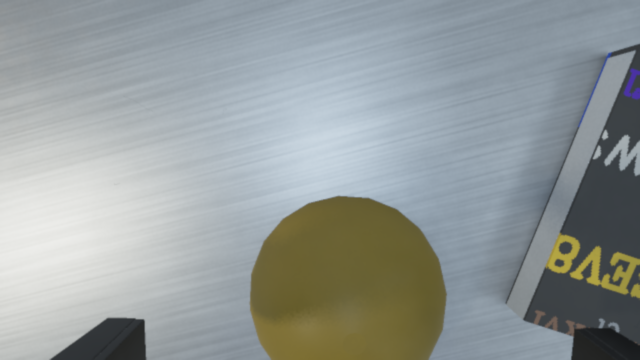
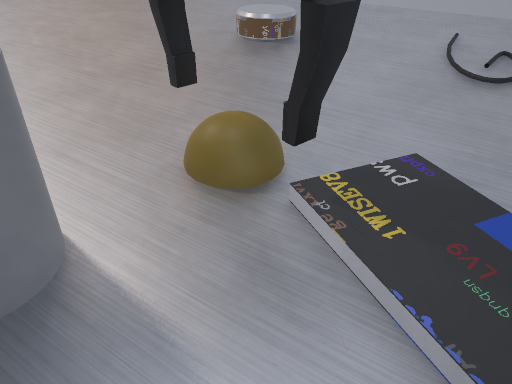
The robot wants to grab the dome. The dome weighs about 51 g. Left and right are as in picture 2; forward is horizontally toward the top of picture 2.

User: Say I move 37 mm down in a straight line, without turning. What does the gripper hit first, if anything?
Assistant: The notebook
